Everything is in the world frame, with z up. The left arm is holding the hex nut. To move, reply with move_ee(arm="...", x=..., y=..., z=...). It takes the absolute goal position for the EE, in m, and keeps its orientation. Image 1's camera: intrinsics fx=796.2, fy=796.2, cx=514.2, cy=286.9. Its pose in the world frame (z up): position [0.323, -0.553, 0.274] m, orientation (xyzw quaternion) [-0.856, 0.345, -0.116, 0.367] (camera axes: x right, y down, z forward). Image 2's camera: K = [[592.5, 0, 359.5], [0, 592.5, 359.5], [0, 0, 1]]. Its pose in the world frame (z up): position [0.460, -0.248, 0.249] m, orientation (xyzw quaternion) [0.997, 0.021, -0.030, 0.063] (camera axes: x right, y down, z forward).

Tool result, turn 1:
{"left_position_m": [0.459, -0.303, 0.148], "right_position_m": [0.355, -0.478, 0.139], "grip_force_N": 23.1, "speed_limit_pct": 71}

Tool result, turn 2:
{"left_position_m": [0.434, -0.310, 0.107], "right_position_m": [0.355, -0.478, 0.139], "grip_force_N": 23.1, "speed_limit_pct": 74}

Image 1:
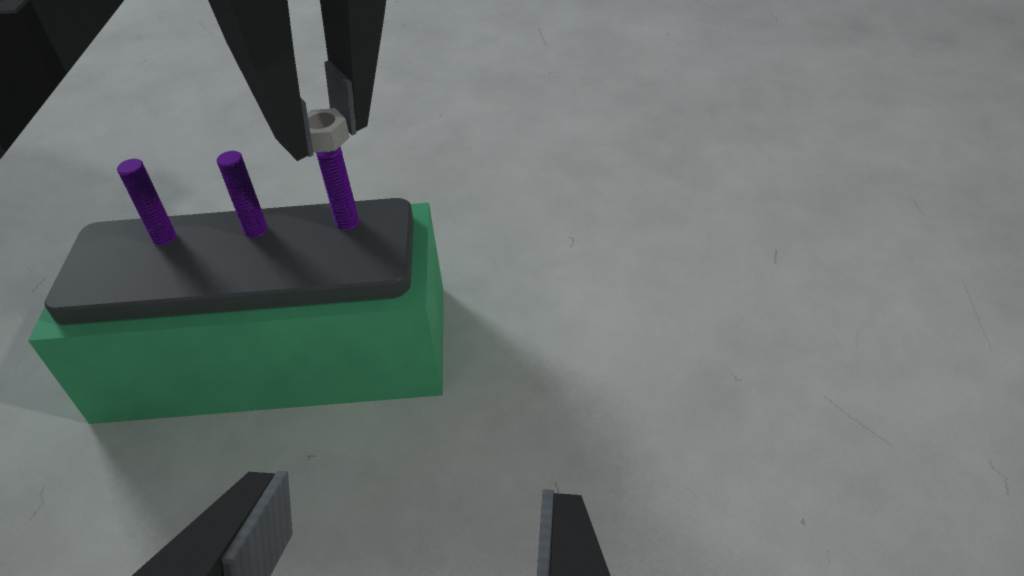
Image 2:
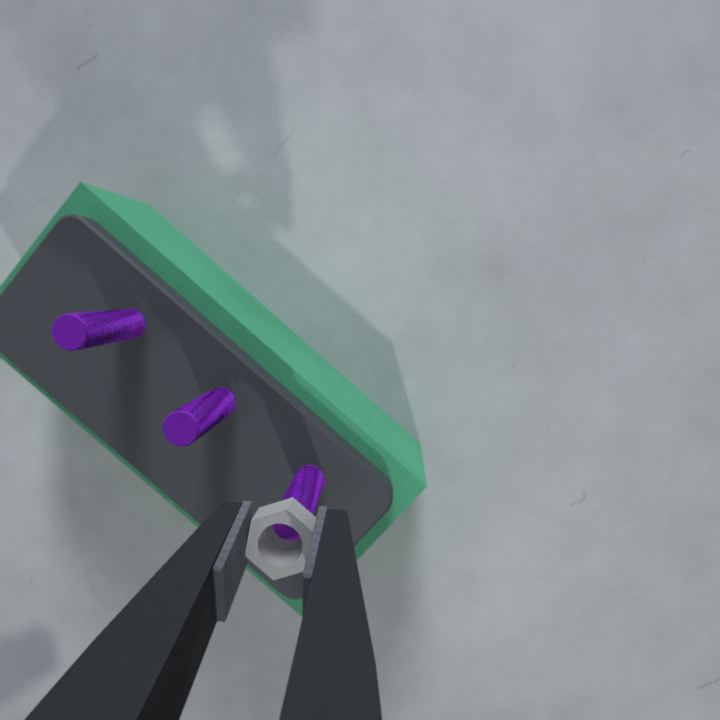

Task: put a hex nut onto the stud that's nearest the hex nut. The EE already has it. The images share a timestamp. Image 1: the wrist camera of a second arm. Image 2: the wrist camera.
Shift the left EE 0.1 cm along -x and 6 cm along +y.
move_ee(arm="left", x=0.433, y=-0.250, z=0.107)
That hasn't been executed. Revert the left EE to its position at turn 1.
move_ee(arm="left", x=0.459, y=-0.303, z=0.148)
